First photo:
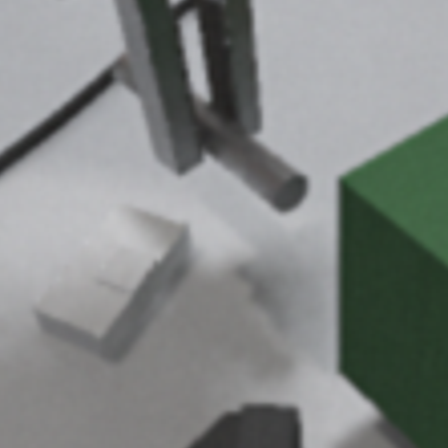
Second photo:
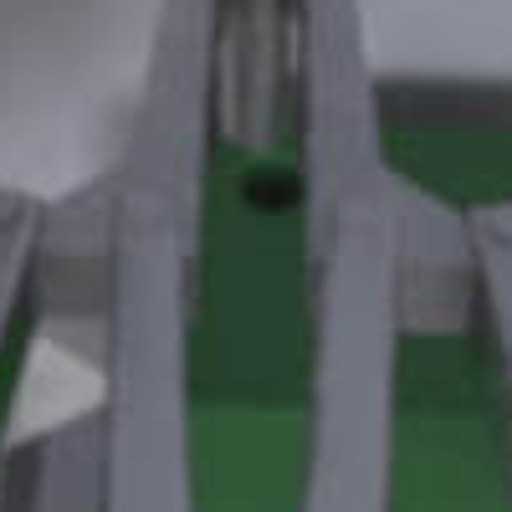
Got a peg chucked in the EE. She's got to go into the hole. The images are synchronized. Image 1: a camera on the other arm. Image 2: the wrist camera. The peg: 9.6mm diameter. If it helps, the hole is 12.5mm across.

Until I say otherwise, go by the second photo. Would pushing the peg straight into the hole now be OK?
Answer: No. Move the peg 3.0 mm to the right and 11.7 mm further from the camera. Then slide it straight in.
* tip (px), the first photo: (292, 194)
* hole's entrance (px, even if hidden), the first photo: (388, 297)
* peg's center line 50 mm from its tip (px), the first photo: (159, 88)
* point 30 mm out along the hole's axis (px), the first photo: (295, 218)
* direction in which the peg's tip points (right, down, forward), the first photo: [0.67, 0.62, -0.42]
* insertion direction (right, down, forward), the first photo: [0.66, 0.63, -0.41]
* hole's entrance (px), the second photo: (272, 181)
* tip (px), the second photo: (256, 126)
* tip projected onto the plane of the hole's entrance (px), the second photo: (252, 236)
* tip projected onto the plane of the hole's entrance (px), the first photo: (379, 266)
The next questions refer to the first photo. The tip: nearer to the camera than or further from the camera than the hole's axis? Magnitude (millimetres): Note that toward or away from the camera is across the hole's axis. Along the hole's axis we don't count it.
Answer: nearer, 11.5 mm
